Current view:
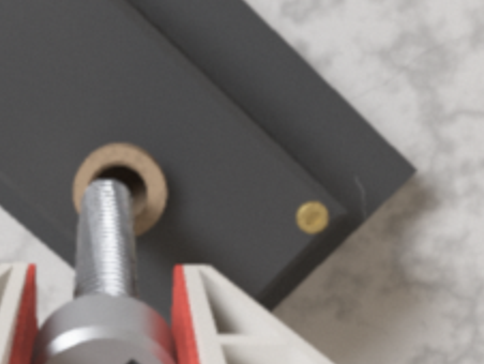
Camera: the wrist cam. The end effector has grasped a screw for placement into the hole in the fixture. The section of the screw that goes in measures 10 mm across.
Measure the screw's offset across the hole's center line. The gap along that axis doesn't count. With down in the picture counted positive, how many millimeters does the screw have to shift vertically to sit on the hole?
-0.7 mm
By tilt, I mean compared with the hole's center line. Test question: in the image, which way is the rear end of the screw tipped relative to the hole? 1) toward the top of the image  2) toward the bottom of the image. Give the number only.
2
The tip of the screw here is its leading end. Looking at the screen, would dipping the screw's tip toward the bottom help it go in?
Yes
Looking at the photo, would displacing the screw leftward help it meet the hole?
No
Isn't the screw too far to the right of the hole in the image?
No
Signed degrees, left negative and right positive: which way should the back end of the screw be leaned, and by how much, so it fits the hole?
-4°
